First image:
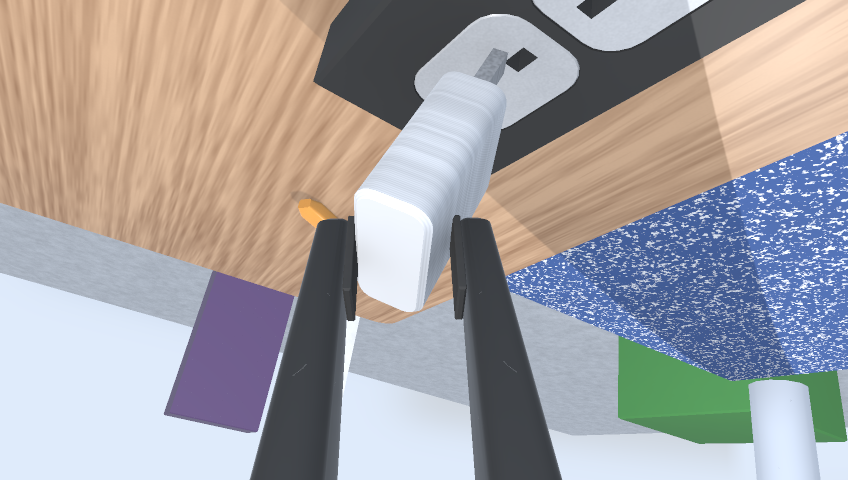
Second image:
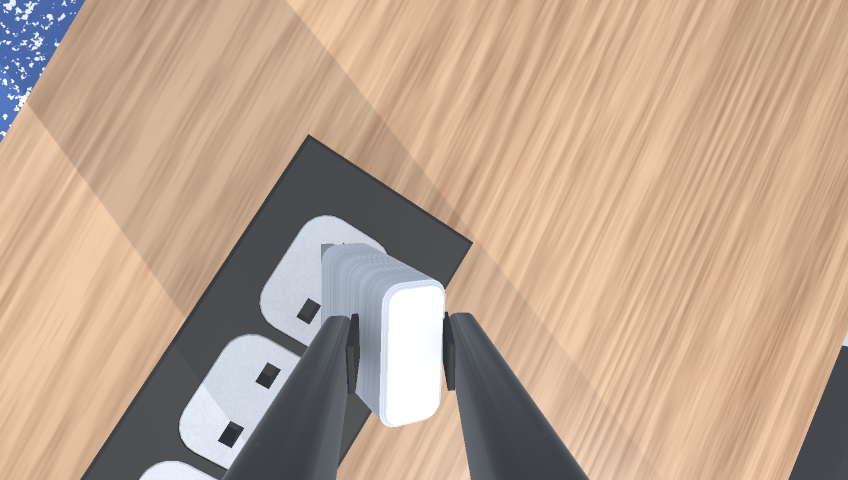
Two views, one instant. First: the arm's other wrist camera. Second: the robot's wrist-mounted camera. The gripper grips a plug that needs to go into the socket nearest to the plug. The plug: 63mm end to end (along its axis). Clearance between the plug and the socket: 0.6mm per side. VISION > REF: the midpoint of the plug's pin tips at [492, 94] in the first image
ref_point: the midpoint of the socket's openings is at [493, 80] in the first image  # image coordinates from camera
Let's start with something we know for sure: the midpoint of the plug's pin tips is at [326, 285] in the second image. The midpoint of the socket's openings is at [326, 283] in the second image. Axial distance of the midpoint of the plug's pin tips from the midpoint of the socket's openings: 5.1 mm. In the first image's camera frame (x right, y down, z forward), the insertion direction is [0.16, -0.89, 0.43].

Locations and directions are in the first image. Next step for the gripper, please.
Swing the plug's back end 15.6 degrees to the right and 13.7 degrees away from the viewer, pivoting on its tip. Roll it 34.7 degrees clockwise, as seen from its back end. Then slide it straight in.
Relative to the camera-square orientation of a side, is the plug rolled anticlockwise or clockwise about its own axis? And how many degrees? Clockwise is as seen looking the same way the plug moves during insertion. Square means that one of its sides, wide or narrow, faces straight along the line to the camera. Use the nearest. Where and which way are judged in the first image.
17.1 degrees anticlockwise
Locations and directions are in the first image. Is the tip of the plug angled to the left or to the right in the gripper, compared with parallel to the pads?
right
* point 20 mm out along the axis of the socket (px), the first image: [485, 139]
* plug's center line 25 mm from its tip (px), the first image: [457, 150]
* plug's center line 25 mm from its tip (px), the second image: [354, 307]
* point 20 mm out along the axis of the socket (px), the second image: [330, 287]
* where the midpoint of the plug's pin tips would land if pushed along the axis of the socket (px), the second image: [325, 284]
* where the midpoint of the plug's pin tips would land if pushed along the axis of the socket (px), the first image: [494, 80]
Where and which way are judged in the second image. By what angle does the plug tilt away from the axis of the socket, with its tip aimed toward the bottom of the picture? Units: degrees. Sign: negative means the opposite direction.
-12.2
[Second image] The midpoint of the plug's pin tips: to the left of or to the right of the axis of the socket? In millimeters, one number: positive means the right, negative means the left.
-0.3
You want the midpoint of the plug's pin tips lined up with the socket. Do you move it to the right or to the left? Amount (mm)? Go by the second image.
0.3 mm right
